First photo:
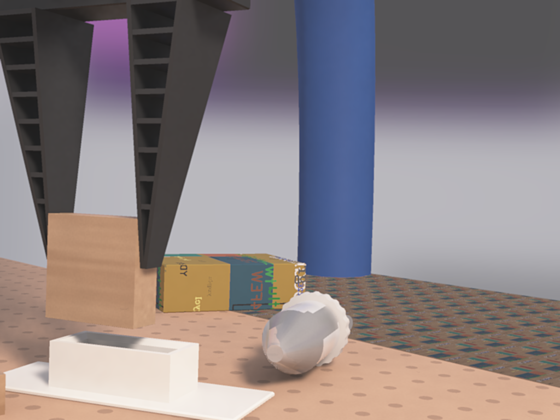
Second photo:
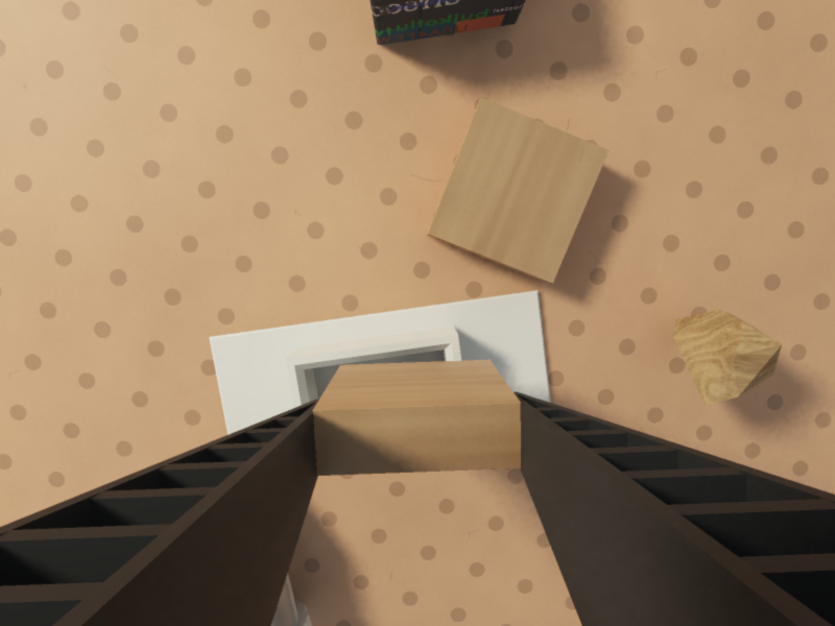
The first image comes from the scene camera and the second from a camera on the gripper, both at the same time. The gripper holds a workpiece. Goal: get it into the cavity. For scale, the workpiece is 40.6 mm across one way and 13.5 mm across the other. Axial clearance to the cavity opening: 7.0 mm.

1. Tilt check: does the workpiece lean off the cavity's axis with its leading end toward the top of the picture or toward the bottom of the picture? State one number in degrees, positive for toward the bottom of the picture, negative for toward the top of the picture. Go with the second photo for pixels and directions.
0

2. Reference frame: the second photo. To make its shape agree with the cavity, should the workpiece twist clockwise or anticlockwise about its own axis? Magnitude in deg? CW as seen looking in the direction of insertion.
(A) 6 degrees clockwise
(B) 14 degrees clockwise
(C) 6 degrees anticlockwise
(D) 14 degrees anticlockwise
C

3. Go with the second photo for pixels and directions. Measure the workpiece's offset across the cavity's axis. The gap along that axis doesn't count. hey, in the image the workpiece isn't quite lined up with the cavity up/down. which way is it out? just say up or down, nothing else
up

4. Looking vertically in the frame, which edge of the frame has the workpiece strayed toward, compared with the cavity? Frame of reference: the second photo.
The top edge
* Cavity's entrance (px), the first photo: [124, 342]
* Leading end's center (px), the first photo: [99, 320]
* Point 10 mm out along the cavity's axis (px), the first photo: [125, 315]
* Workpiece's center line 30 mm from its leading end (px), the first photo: [102, 240]
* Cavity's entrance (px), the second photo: [377, 384]
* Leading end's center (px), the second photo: [416, 386]
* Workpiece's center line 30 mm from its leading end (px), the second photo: [417, 423]
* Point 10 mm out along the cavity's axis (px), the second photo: [375, 394]
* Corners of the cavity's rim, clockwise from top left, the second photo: [302, 371], [445, 350], [451, 398], [310, 418]
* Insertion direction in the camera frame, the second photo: [-0.01, -0.12, 0.99]
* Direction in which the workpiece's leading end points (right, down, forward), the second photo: [-0.01, -0.12, 0.99]
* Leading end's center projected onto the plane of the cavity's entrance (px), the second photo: [415, 380]
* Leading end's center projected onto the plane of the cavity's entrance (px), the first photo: [99, 339]

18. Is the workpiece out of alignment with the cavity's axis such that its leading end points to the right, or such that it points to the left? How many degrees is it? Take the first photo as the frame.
0 degrees
